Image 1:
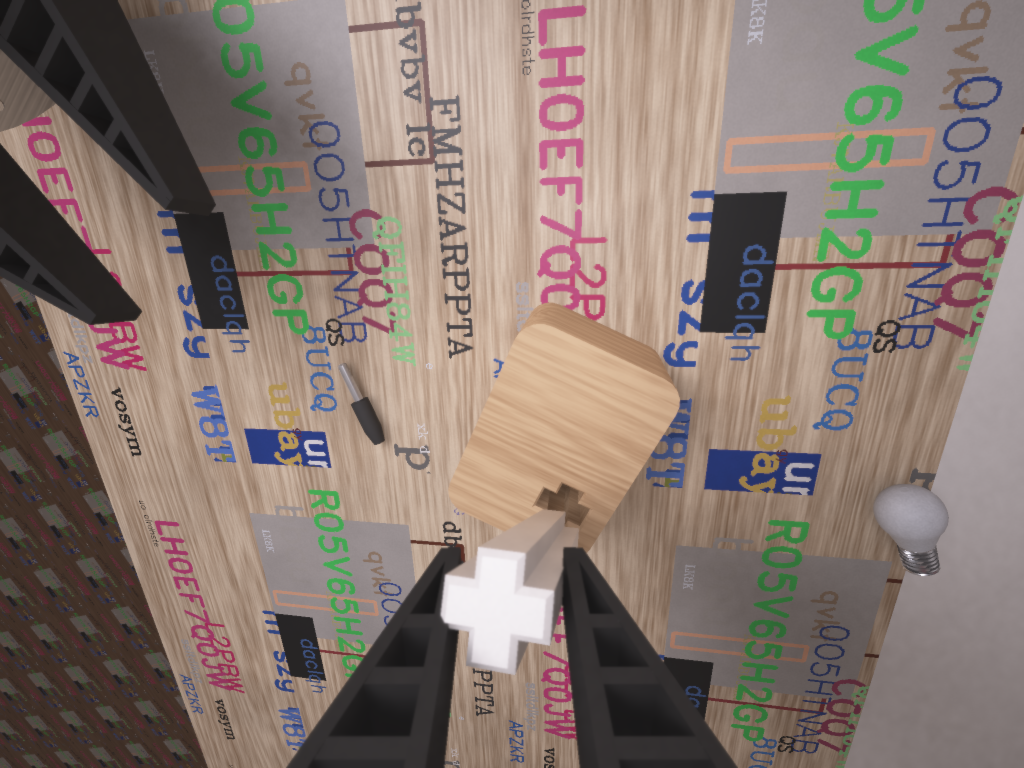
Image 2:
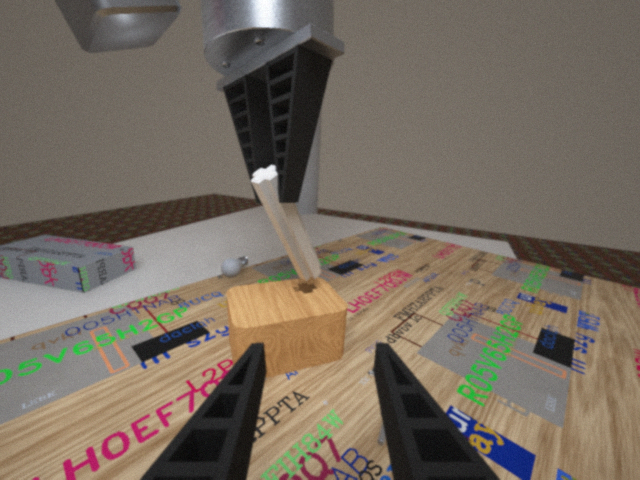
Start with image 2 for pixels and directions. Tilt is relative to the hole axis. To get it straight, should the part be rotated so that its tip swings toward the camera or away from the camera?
Toward the camera
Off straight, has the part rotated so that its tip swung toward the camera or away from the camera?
Away from the camera
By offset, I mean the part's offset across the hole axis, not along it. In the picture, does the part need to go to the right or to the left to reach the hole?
It needs to go to the left.
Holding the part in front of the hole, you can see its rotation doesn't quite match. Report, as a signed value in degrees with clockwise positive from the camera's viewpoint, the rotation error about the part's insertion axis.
-23 degrees
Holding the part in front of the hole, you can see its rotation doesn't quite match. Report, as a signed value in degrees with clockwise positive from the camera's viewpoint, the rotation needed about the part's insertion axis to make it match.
+23 degrees
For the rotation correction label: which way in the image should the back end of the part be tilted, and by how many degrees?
Right, 19°
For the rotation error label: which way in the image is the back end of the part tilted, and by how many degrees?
Left, 19°
